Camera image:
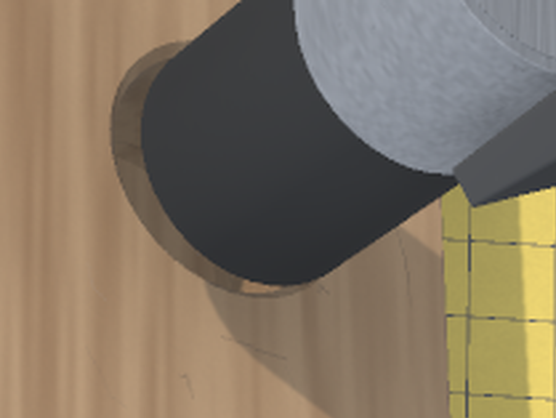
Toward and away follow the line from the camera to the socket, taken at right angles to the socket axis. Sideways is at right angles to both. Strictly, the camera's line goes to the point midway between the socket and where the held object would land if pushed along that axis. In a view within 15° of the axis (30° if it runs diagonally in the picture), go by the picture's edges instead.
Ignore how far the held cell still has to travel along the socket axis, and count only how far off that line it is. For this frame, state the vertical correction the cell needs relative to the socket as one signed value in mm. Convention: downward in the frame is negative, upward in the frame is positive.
+1.3 mm

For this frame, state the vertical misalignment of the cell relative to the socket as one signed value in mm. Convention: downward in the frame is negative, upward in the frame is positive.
-1.3 mm

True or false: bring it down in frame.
False

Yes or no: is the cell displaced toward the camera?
Yes

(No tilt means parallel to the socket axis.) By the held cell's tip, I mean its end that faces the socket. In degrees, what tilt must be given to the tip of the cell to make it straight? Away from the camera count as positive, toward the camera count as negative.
-4.1°

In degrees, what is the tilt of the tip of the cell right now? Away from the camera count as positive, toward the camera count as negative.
+4.1°
